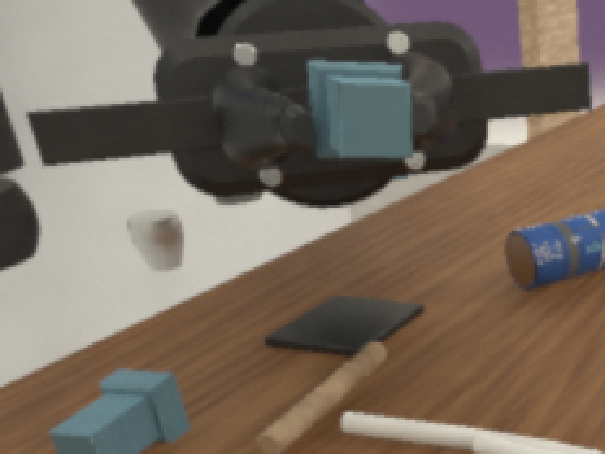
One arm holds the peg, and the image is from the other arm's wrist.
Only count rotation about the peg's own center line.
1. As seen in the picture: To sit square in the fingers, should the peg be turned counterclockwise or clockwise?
Counterclockwise
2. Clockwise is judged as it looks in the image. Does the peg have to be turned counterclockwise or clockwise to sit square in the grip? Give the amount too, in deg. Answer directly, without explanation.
Counterclockwise, 6.6°
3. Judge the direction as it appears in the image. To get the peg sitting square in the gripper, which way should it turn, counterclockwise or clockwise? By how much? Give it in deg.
Counterclockwise, 6.6°
